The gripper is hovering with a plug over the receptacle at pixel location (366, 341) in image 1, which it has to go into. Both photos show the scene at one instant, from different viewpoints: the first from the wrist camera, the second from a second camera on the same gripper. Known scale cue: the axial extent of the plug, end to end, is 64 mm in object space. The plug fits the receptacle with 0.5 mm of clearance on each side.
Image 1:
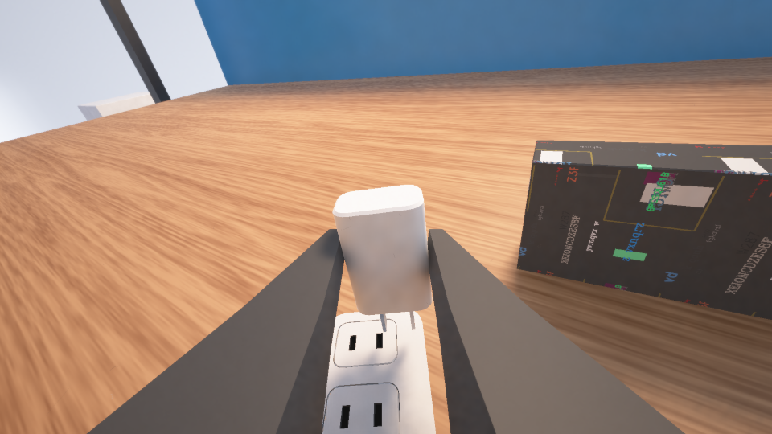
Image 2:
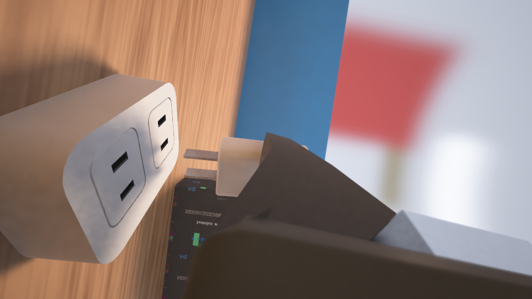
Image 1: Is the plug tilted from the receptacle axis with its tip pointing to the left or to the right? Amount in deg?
left, 1°
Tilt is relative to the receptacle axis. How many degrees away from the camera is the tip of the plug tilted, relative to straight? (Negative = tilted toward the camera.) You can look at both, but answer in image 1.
-4°
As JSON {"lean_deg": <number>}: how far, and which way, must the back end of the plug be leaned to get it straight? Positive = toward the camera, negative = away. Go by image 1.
{"lean_deg": 4}
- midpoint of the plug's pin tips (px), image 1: (399, 325)
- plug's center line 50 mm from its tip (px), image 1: (383, 231)
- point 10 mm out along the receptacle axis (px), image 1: (362, 328)
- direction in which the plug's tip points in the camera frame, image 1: [0.14, 0.87, 0.48]
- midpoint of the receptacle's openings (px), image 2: (163, 132)
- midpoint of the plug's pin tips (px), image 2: (185, 163)
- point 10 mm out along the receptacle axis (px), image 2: (185, 136)
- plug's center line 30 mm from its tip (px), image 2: (242, 168)
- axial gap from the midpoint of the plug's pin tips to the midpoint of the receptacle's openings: 9.2 mm
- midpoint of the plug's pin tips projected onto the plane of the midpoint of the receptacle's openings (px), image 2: (166, 160)
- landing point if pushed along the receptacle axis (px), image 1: (401, 337)
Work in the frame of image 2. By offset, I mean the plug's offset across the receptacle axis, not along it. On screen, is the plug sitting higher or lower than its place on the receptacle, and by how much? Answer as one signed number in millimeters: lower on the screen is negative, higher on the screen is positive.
-13.2 mm
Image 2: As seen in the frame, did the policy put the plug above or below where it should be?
Below
